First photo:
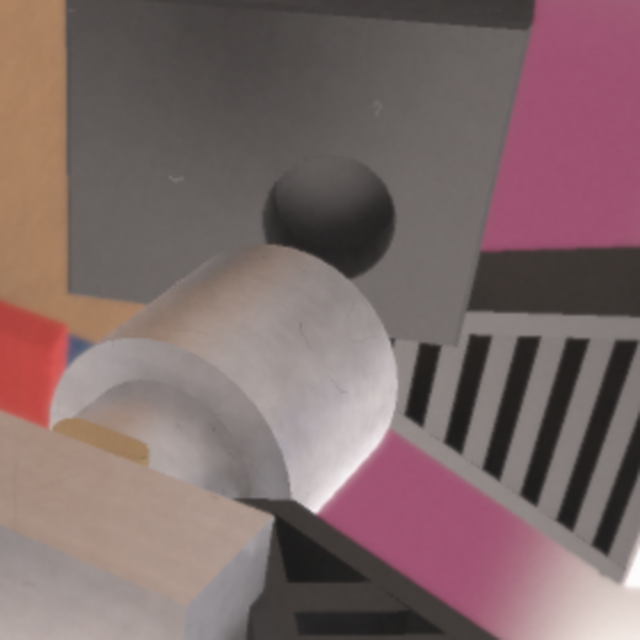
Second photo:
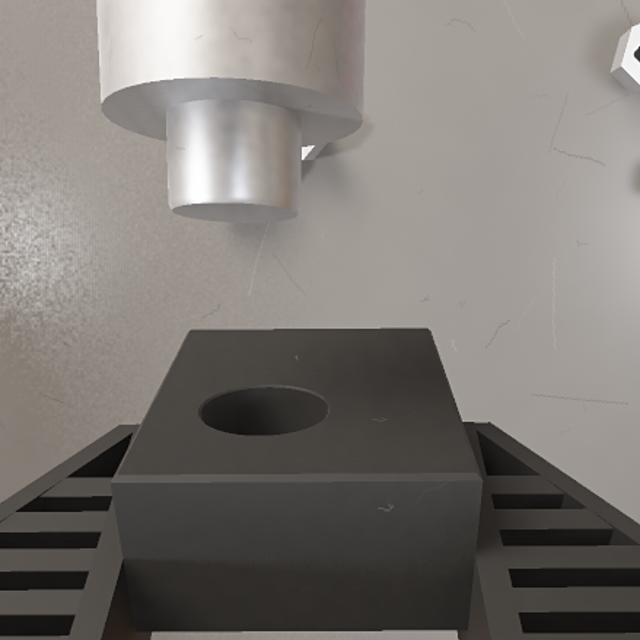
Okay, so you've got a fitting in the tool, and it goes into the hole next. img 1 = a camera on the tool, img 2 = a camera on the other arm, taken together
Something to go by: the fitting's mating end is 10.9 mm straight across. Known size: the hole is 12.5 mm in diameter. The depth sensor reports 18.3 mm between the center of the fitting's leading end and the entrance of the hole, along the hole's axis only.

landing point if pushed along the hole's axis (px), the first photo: (345, 237)
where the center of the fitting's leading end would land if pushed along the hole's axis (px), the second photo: (248, 416)
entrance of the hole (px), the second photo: (264, 408)
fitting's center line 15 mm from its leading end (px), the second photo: (233, 13)
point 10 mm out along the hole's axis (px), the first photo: (310, 270)
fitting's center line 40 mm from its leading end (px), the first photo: (47, 575)

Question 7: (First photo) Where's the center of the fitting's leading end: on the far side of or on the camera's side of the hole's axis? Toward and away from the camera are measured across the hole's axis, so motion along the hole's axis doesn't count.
far side

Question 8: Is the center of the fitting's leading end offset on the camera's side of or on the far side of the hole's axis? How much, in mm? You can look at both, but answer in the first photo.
far side, 1.0 mm
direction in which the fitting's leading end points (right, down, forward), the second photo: [-0.02, 0.98, 0.22]
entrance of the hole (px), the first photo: (327, 221)
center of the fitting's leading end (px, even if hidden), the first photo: (316, 332)
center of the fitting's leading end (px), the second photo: (235, 213)
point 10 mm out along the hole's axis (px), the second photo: (259, 305)

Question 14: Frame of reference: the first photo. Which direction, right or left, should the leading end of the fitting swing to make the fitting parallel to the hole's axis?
left

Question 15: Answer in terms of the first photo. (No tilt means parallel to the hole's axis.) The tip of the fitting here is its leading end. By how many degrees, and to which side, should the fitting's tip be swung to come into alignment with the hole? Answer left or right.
18 degrees, left
